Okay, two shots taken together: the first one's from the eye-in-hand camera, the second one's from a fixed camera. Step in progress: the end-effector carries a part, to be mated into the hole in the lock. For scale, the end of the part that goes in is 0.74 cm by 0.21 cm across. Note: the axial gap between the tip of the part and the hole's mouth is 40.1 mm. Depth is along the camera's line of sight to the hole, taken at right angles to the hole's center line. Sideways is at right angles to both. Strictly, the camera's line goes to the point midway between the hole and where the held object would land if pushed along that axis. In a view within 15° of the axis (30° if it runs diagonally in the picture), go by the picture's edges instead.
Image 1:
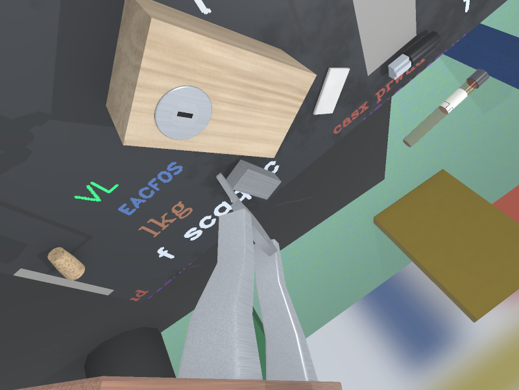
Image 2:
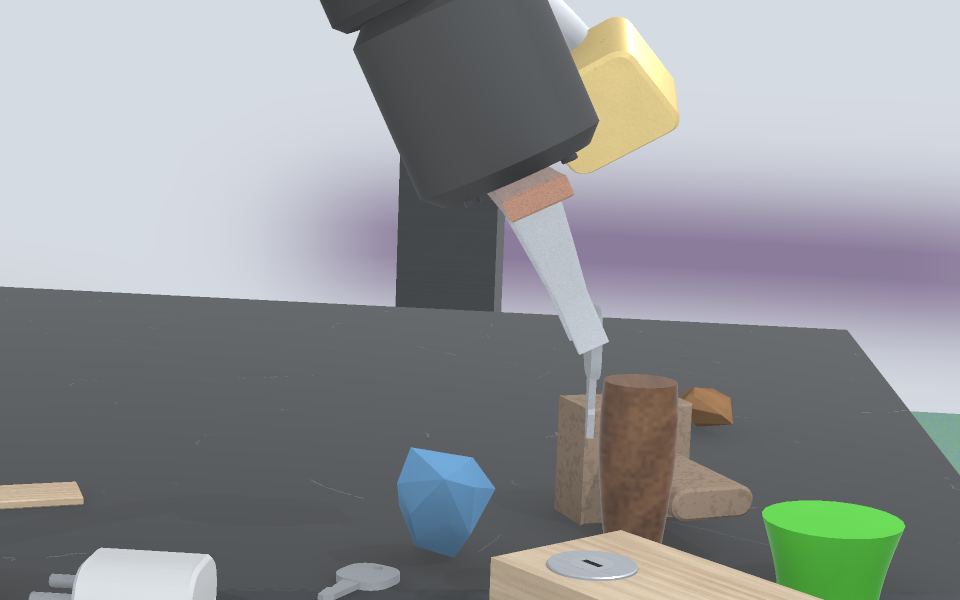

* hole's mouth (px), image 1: [185, 114]
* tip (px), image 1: [219, 175]
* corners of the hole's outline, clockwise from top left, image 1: [178, 111], [193, 113], [191, 118], [176, 116]
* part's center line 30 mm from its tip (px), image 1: [255, 229]
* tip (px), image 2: [589, 437]
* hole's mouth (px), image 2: [592, 563]
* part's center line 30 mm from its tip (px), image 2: [593, 339]
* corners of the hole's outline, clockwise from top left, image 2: [580, 560], [586, 559], [604, 566], [598, 567]
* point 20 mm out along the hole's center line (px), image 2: [595, 499]
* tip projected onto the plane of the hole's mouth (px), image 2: [583, 567]
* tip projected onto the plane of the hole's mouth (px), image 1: [184, 124]
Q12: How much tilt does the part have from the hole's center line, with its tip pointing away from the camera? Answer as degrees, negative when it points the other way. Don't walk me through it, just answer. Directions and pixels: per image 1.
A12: -2.6
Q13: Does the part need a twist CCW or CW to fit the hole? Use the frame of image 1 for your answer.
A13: It needs a 36.9° twist CCW.
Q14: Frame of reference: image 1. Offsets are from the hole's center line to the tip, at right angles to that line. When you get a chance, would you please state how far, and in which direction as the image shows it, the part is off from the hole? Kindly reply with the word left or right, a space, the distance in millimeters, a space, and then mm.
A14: left 3 mm
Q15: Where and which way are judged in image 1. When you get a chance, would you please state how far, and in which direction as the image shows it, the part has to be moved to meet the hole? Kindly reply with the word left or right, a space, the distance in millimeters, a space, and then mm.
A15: right 3 mm
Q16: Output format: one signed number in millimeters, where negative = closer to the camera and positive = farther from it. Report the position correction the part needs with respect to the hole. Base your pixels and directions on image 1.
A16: -5
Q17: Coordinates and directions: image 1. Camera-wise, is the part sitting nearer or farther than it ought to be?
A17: farther
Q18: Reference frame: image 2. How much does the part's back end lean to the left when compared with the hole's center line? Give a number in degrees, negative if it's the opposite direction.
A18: +0.7
